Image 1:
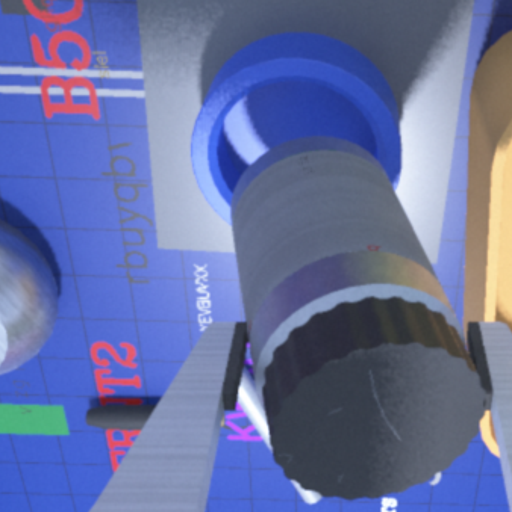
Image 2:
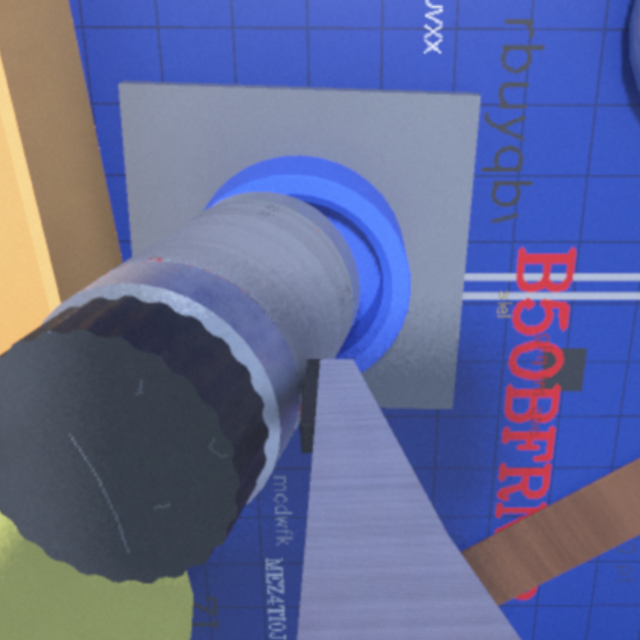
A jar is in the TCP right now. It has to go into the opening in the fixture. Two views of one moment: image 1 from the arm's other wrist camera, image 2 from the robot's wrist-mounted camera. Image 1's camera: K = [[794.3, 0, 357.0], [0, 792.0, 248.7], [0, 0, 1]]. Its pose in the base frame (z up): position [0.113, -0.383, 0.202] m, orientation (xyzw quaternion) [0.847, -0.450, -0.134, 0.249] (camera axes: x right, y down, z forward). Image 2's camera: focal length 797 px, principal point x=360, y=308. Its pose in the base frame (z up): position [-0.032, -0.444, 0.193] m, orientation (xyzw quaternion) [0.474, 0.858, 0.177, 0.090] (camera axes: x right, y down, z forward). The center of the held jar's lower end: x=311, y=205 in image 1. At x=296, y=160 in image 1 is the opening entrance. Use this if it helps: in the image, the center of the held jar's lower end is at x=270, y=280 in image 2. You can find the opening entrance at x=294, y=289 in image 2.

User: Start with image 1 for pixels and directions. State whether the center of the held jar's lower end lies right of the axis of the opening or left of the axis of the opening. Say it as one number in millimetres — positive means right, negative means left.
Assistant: 4.8
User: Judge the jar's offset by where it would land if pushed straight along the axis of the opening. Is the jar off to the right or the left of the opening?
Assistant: It's off to the right.
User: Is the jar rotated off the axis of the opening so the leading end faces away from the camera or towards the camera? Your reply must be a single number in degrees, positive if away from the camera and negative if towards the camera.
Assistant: -0.2
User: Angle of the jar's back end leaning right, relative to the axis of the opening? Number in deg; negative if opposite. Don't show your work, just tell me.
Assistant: 12.3
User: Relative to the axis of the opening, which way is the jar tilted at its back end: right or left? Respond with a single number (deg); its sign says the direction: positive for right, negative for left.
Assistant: 12.3
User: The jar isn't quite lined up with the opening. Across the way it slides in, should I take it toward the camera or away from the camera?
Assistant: toward
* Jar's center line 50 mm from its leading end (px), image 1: x=353, y=340
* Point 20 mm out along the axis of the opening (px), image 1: x=291, y=200
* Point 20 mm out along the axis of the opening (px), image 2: x=288, y=325
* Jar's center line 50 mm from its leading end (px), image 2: x=172, y=386
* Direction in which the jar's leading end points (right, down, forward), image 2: [0.20, -0.36, 0.91]
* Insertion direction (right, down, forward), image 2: [-0.01, -0.39, 0.92]
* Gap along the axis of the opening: 11.1 mm
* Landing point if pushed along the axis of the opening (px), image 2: x=275, y=263
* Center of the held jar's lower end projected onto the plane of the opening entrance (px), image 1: x=313, y=184
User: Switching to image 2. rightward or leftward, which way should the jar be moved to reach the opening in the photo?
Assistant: rightward
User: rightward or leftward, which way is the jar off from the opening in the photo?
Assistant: leftward
